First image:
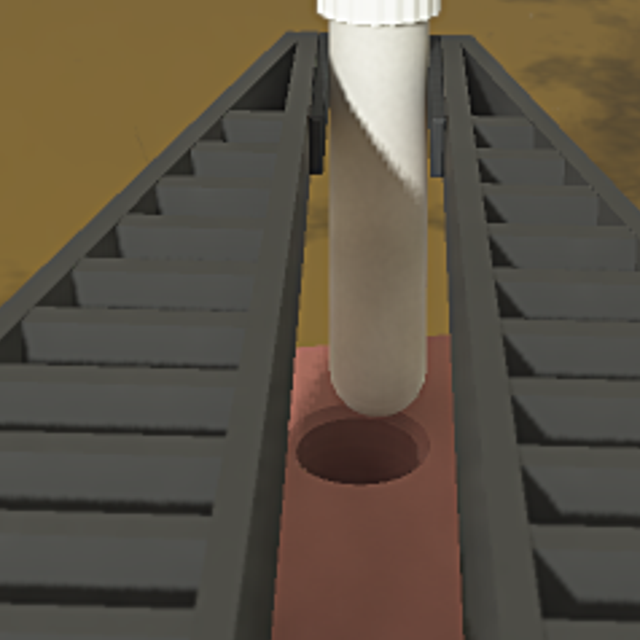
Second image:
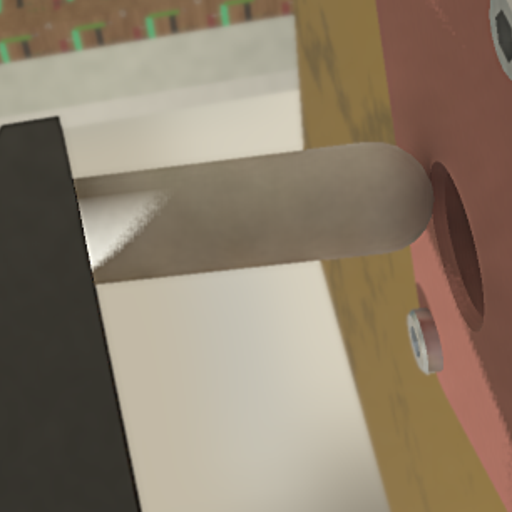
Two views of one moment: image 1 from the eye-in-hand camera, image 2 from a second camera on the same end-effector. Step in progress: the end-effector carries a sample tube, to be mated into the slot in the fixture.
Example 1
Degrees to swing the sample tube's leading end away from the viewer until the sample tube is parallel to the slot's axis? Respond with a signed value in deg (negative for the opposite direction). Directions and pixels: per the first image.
5
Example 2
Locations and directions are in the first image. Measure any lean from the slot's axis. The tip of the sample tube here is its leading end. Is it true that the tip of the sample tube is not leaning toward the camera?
No
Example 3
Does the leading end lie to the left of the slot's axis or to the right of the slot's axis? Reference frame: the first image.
right
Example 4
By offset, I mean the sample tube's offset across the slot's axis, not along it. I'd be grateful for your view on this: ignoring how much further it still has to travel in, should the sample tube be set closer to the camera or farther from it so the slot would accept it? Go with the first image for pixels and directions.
closer
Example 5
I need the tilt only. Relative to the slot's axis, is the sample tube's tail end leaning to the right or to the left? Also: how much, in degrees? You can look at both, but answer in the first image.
left, 1°
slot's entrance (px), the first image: (358, 442)
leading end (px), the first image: (377, 411)
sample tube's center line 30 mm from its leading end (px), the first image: (378, 88)
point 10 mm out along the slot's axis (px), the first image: (360, 339)
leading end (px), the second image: (431, 190)
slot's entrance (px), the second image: (455, 245)
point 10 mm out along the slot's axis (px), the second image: (322, 265)
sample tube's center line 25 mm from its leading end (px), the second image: (118, 227)
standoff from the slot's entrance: 0.2 mm
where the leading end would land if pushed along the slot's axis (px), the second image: (434, 190)
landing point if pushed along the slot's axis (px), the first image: (377, 413)
